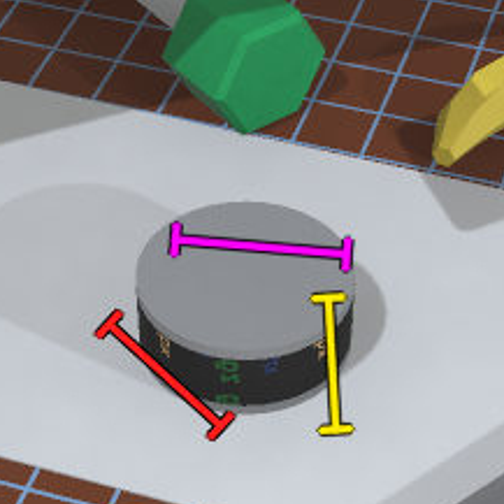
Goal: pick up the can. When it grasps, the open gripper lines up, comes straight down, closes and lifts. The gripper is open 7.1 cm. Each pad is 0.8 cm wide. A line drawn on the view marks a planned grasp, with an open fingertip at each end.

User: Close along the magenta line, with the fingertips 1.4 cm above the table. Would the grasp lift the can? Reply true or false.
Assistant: false
